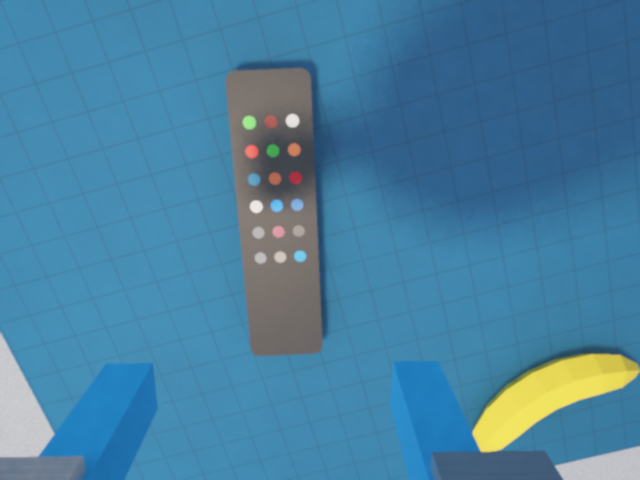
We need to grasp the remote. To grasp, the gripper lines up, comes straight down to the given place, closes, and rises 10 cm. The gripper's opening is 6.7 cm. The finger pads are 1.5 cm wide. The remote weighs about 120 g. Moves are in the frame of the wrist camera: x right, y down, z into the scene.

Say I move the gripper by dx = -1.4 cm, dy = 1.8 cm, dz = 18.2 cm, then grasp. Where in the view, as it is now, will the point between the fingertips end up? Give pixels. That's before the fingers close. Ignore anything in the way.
(279, 328)

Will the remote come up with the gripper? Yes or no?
Yes
